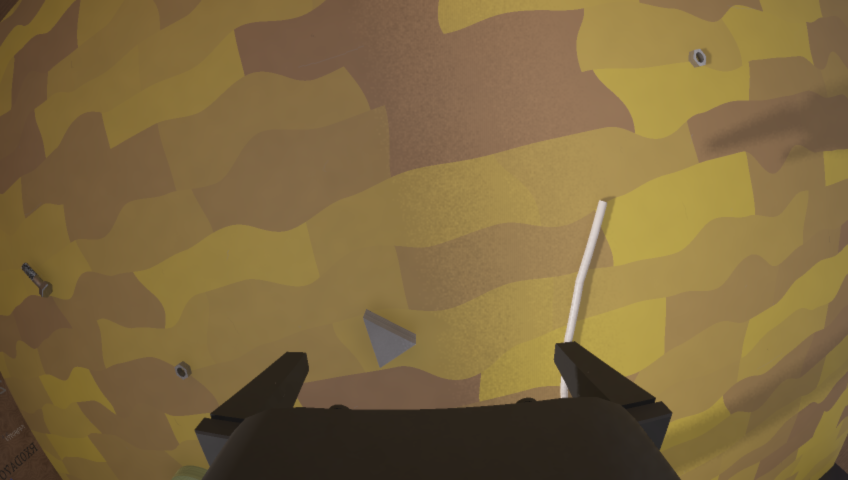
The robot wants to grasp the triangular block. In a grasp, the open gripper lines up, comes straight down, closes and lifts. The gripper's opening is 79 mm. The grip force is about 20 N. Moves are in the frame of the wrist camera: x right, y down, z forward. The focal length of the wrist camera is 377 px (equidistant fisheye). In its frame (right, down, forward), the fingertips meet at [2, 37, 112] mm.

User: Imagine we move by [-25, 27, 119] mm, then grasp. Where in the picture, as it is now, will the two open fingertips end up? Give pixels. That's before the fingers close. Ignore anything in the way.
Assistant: [327, 342] and [450, 340]

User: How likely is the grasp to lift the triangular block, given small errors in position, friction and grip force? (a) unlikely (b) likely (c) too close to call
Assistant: a

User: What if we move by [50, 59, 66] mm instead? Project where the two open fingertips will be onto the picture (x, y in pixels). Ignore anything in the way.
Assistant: [448, 428] and [590, 413]

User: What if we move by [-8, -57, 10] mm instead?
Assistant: [293, 185] and [525, 175]

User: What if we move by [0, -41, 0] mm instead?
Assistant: [303, 231] and [558, 221]

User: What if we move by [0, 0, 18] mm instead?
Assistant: [322, 345] and [538, 337]

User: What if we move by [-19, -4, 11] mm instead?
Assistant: [266, 337] and [491, 334]

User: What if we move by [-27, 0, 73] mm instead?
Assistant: [299, 314] and [453, 311]

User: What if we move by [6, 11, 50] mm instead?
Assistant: [355, 351] and [530, 344]
